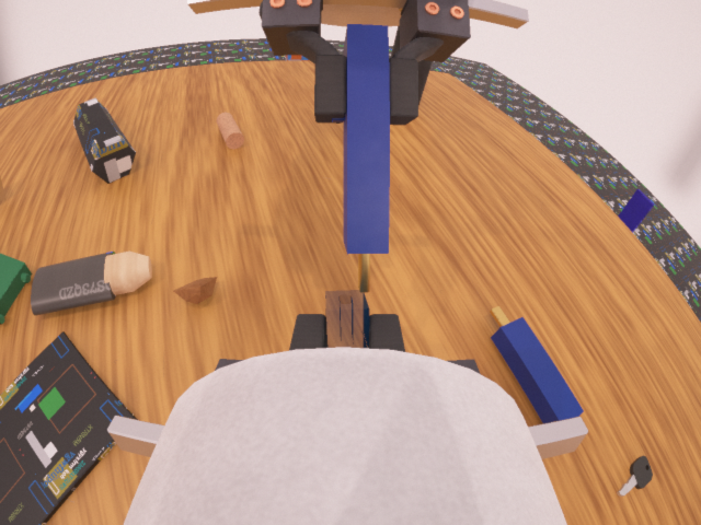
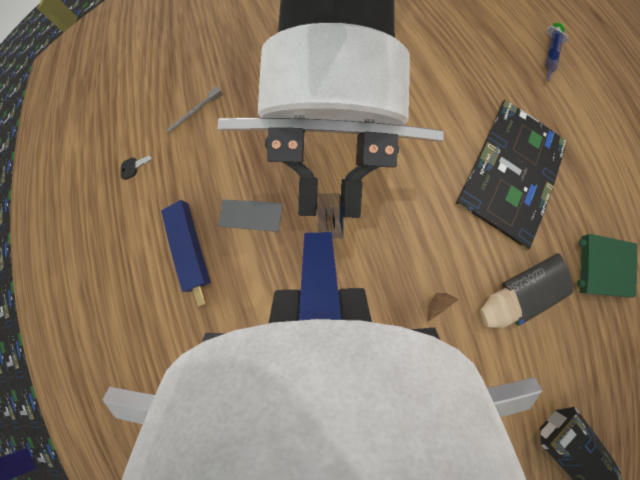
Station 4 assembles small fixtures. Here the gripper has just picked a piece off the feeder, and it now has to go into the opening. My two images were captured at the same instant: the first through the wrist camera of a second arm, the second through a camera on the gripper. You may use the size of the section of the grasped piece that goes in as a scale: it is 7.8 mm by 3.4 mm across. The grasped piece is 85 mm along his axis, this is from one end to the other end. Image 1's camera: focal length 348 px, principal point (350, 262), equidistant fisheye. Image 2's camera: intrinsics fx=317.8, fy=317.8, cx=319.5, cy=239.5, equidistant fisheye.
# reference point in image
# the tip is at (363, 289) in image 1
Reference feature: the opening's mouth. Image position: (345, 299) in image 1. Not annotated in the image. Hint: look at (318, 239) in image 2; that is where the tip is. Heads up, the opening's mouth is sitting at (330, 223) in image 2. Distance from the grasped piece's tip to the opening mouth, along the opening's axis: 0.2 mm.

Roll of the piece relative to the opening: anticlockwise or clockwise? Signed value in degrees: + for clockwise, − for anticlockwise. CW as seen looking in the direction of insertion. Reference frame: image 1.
0

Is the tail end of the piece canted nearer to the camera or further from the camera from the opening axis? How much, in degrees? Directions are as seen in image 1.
1 degree further

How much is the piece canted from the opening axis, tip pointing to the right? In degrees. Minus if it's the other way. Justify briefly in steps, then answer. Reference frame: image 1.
Tip at (363, 289)
50 mm back along its center line: (364, 137)
If it were straight, that would be at (362, 137)
The difference has a component of 2.4 px to the right
At about 3.17 px/mm, that's 2.4 / 3.17 = 0.8 mm
Its tail end leans asin(0.8 / 50) = 1° that way, so its tip points to the left
Answer: -1

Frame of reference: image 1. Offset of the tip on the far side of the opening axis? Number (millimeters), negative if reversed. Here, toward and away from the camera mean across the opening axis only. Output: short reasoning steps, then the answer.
Image 1: tip at (363, 289), opening at (345, 299)
Image 2: tip at (318, 239), opening at (330, 223)
Let g be the gap along the axis, d the offset away from image 1's camera, and s the offset to the right in image 1
s ≈ 5.8 mm
In image 1 it looks 3.3 mm out along the axis: 0.94 g + 0.35 d - 0.01 s = 3.3
In image 2 it looks 6.9 mm out along the axis: 0.38 g + 0.9 d - 0.2 s = 6.9
Solving: g = 0.3 mm, d = 8.8 mm
Answer: 8.8
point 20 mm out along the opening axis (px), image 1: (344, 236)
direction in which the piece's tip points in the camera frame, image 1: [0.00, 0.97, 0.23]
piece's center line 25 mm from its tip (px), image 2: (318, 264)
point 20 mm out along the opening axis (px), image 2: (333, 240)
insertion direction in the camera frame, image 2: [-0.03, -0.42, 0.90]
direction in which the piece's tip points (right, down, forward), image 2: [-0.02, -0.45, 0.89]
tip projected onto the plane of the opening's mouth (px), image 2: (318, 238)
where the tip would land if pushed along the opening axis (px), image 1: (363, 289)

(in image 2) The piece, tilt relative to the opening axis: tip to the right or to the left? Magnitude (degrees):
1 degree right

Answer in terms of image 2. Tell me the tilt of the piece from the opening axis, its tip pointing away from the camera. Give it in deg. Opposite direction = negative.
-1
